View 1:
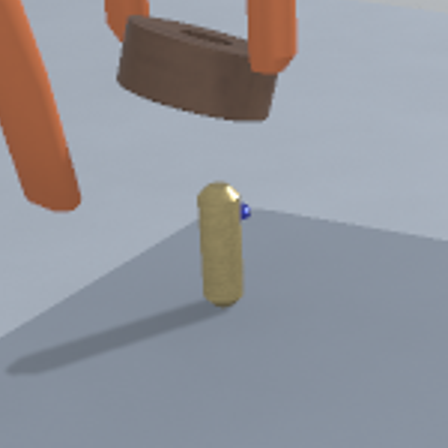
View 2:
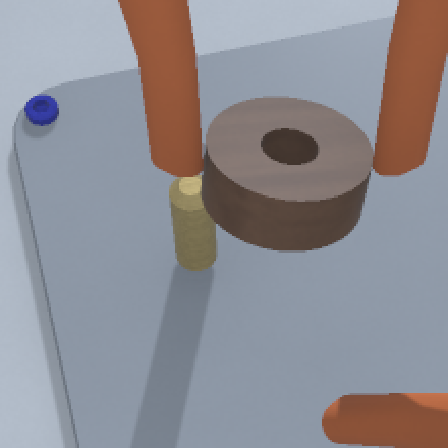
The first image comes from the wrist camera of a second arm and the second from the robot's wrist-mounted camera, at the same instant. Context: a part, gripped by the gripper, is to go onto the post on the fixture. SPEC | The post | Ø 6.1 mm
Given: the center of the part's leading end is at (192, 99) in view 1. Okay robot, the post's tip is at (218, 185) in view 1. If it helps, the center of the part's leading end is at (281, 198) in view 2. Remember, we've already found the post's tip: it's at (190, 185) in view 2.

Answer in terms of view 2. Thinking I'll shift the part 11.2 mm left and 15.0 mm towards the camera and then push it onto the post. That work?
Not yet. That move goes the wrong way. Swing the part's top 7° left and 15° towards the camera, pivoting on its bottom. Shift the part 11.2 mm left and 15.0 mm away from the camera. Then guide it straight on.
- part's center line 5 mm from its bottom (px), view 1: (201, 57)
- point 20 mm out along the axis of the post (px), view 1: (210, 38)
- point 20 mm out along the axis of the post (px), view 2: (181, 83)
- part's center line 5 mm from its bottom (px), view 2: (287, 164)
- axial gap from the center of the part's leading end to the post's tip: 17.0 mm
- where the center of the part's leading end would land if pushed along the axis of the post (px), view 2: (279, 277)
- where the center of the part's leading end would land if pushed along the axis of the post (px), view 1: (201, 233)
